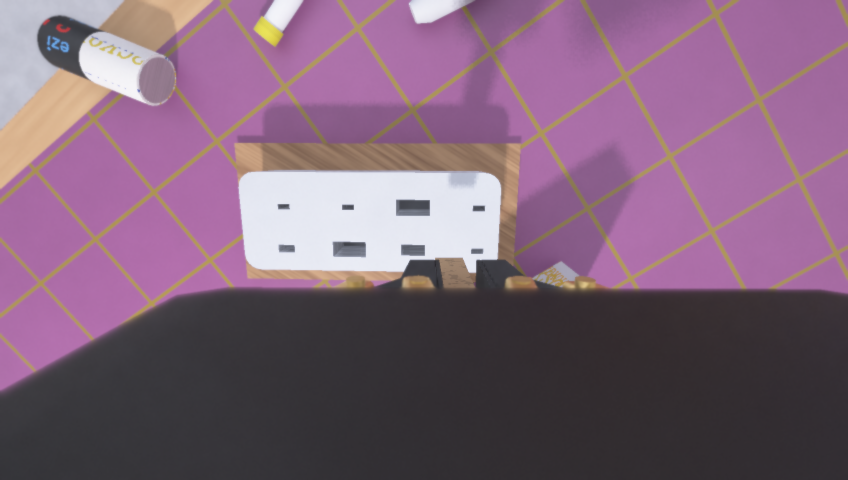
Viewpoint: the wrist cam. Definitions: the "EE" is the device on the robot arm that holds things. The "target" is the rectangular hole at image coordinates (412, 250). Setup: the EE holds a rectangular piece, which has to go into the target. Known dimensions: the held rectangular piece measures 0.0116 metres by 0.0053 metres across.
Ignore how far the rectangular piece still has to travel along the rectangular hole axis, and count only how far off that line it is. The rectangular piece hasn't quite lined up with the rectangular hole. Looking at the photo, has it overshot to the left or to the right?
It has overshot to the right.
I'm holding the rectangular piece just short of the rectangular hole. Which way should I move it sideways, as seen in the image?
Left.
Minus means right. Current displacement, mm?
-16 mm
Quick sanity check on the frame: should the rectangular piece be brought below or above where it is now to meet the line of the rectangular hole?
Below
